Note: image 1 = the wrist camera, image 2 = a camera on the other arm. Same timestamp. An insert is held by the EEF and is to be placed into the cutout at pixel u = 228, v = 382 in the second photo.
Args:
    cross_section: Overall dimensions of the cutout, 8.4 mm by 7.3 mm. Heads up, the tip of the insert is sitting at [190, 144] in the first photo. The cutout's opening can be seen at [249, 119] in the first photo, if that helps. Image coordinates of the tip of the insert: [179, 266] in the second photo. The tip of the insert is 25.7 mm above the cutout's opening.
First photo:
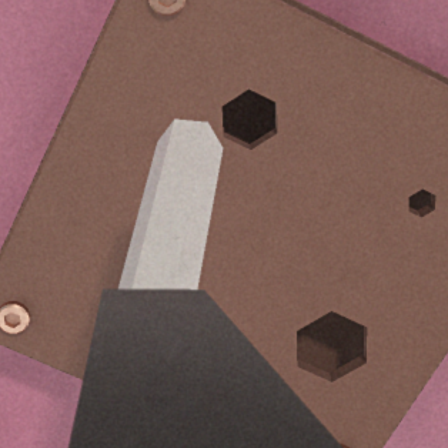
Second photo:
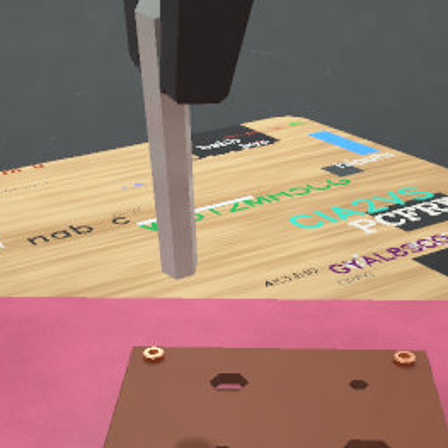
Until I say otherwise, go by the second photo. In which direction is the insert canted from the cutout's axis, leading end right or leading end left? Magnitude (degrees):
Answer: right, 1°
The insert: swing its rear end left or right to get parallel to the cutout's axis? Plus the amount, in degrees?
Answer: right, 1°
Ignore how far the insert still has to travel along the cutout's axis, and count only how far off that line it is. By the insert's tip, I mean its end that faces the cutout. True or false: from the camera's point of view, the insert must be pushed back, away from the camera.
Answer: False
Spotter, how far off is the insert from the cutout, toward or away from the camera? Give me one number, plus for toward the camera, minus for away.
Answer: -0.7 mm
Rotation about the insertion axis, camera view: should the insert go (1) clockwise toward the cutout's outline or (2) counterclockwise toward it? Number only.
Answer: 1
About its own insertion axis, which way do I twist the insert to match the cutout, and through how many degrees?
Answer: Clockwise, through 23 degrees.
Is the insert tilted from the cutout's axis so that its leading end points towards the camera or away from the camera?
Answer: away
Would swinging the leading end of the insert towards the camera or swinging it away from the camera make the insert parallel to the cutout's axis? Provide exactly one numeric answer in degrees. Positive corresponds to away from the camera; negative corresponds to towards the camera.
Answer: -20
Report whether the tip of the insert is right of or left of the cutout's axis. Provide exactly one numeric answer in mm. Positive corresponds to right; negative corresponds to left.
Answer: -9.3
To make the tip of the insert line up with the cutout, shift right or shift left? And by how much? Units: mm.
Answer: right, 9.3 mm
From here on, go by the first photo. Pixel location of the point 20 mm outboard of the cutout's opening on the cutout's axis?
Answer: [261, 164]
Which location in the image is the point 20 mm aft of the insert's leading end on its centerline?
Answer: [163, 263]
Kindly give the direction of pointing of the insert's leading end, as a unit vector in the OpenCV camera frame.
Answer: [0.16, -0.65, 0.74]
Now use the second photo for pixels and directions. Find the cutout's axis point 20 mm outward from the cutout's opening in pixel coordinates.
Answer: [228, 294]
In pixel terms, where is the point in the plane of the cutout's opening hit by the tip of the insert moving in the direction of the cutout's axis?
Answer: [184, 381]
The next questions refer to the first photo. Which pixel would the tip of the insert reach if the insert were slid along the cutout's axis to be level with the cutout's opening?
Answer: [187, 90]
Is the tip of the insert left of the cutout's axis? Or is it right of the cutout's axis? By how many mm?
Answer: left, 8.4 mm
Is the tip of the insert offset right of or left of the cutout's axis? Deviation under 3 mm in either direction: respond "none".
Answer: left
